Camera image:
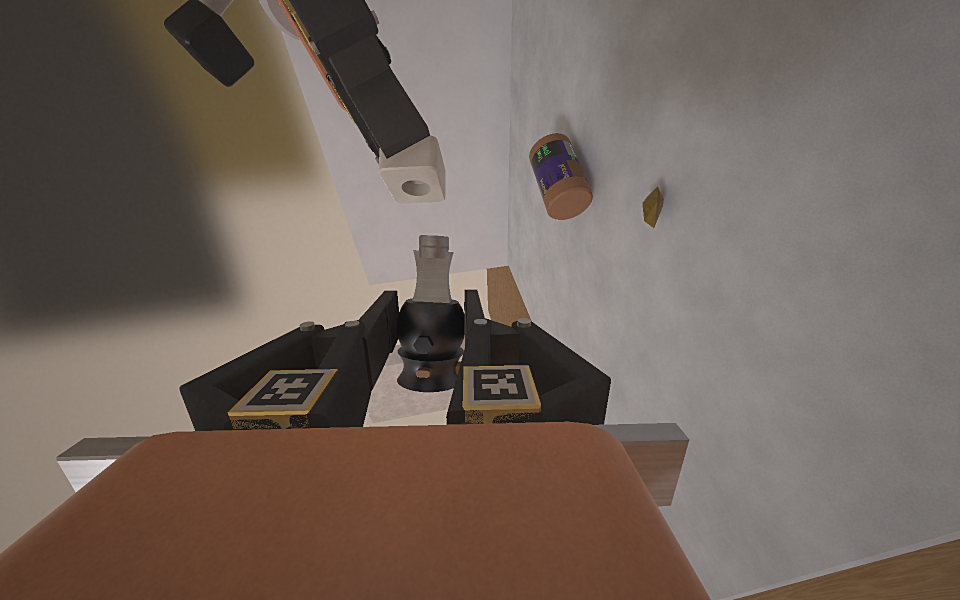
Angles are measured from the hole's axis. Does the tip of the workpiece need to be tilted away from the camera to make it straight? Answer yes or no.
yes
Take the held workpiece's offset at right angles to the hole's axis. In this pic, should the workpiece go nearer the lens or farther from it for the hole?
Farther
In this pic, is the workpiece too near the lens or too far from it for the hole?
Too near
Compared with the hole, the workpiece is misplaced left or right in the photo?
Right
